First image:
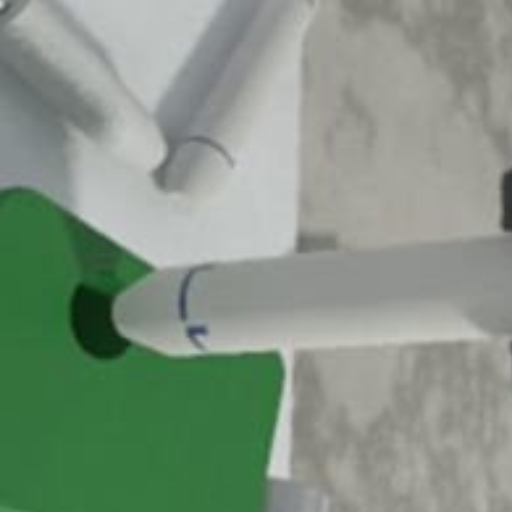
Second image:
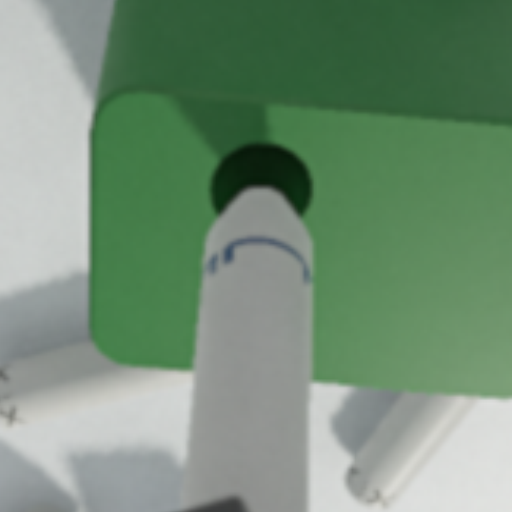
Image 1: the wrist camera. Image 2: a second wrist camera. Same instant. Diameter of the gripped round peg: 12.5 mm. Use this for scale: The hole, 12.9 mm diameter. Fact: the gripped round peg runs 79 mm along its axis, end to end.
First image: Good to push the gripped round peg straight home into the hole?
Yes. It's lined up and straight, so slide it straight in.
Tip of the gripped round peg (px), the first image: (131, 314)
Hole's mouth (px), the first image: (104, 316)
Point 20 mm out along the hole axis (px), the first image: (218, 307)
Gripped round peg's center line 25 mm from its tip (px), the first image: (277, 302)
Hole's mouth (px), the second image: (261, 191)
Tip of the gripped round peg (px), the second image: (260, 213)
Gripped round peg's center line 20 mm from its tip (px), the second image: (254, 318)
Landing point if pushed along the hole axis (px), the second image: (260, 190)
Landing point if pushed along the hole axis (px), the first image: (104, 316)
